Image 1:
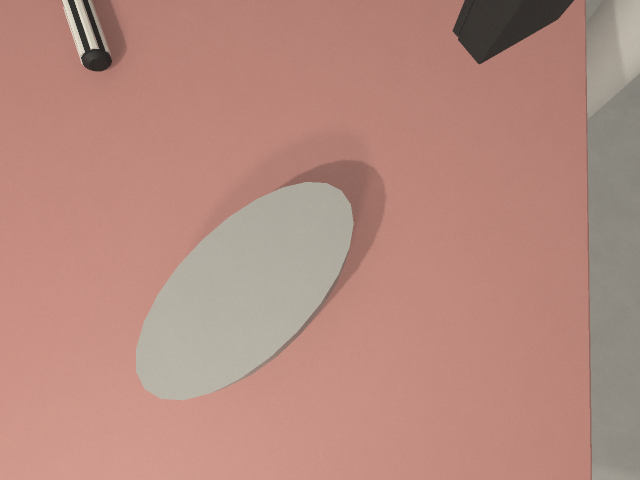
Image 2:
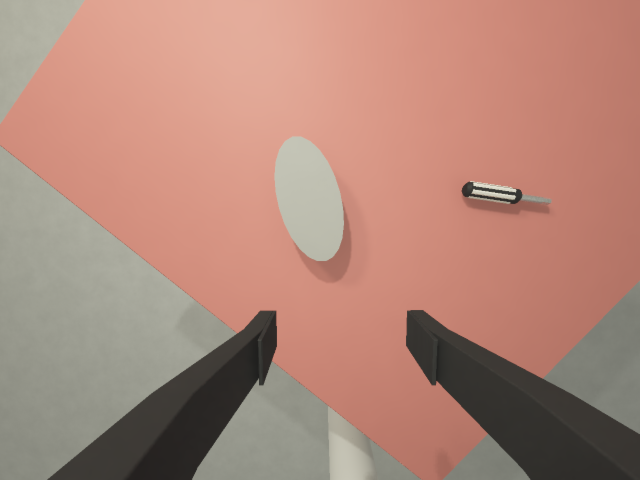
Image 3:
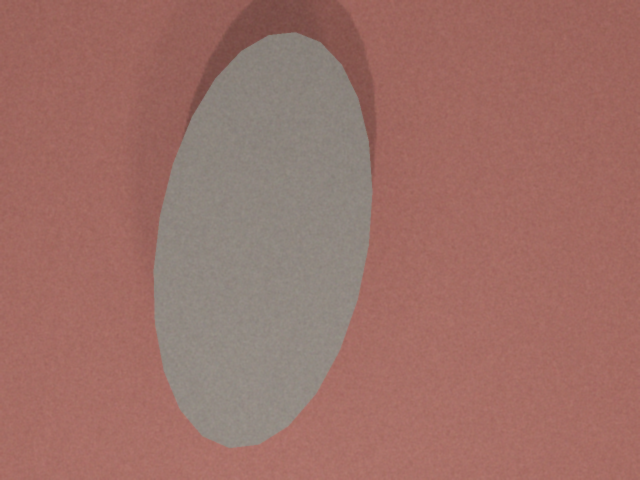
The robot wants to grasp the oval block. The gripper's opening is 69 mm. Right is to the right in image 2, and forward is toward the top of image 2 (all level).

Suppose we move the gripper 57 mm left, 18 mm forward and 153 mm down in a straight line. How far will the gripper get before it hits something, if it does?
About 156 mm
